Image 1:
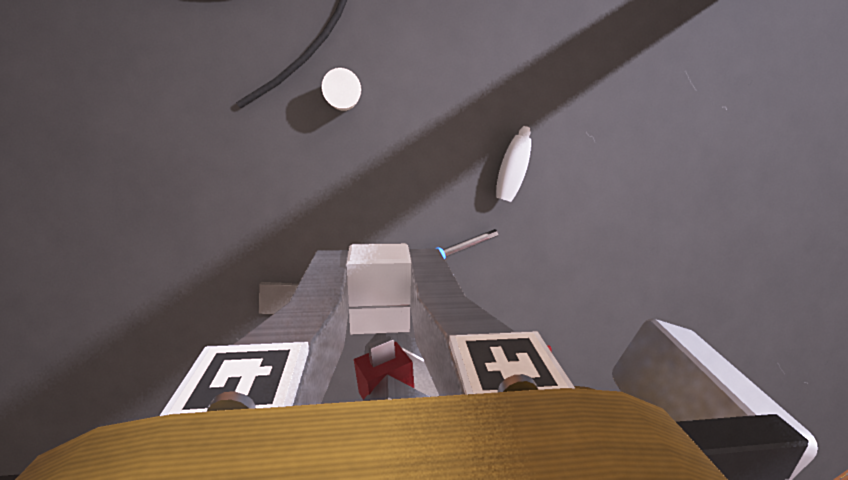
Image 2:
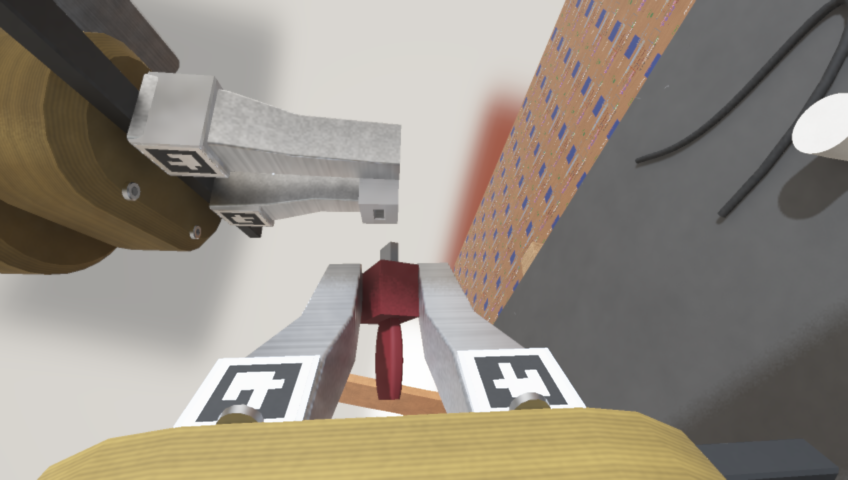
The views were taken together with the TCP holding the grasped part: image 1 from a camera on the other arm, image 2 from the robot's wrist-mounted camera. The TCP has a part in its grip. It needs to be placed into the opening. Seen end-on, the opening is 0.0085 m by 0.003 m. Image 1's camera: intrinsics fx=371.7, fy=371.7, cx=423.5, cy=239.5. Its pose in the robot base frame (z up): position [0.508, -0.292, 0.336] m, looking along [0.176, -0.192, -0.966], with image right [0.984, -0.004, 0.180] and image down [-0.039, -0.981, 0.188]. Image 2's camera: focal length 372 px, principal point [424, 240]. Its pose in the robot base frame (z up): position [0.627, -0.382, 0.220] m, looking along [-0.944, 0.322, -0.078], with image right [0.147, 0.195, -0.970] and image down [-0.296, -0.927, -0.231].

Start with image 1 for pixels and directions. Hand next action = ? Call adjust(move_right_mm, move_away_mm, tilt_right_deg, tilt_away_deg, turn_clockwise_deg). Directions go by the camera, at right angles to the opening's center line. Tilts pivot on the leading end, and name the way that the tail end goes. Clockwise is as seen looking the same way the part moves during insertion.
adjust(-0.1, -3.2, -5, -1, -24)
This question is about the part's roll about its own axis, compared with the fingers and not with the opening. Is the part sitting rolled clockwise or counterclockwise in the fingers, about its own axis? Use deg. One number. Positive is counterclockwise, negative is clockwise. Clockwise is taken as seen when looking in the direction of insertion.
-24
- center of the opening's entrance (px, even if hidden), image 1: [380, 321]
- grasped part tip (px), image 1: [380, 341]
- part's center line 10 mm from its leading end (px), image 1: [383, 365]
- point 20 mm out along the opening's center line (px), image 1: [380, 371]
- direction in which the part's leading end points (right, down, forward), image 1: [-0.04, -0.91, -0.41]
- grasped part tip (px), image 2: [388, 246]
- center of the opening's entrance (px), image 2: [379, 214]
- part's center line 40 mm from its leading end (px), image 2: [388, 381]
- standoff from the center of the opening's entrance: 10.6 mm
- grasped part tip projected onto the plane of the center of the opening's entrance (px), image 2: [389, 214]
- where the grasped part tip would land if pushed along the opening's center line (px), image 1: [380, 315]
